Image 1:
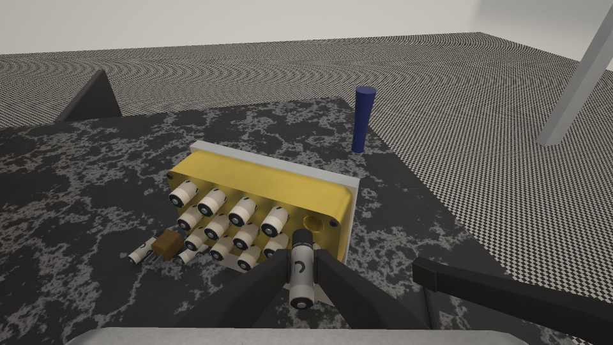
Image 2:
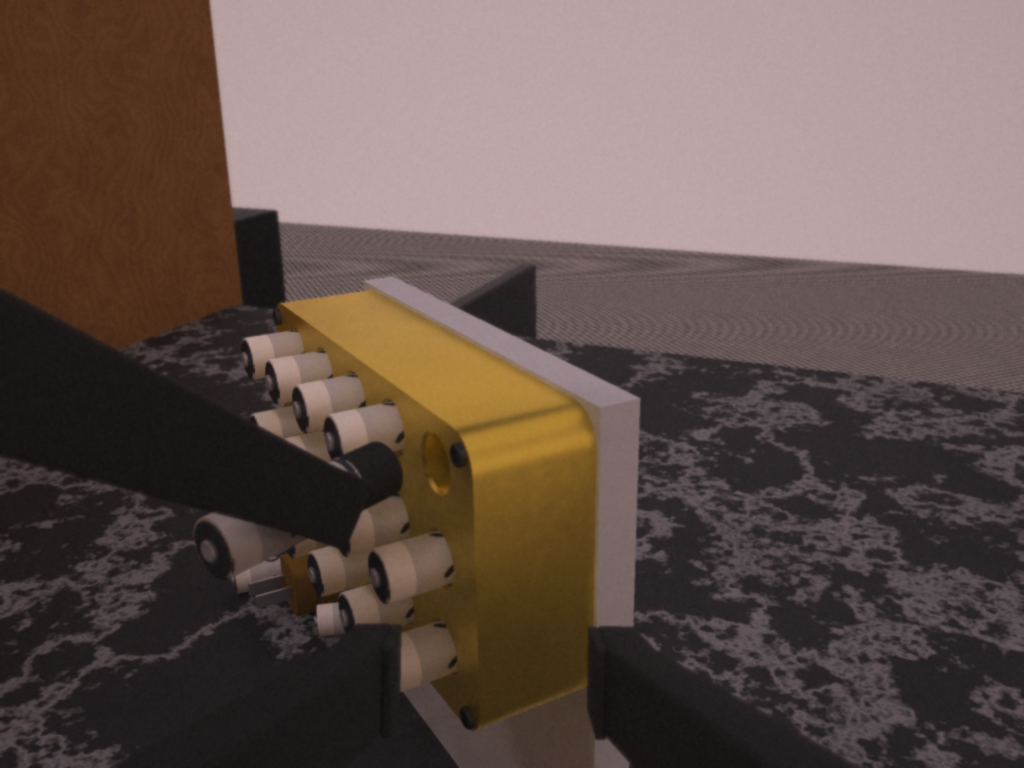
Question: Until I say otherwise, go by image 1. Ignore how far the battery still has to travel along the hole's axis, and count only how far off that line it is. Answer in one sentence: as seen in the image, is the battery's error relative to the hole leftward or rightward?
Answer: Its error is leftward.
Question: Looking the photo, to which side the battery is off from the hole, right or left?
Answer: Left
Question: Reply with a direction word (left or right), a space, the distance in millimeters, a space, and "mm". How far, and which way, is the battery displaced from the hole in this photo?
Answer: left 3.6 mm
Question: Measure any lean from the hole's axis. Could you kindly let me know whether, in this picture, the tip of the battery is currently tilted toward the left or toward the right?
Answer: The tip is tilted toward the left.
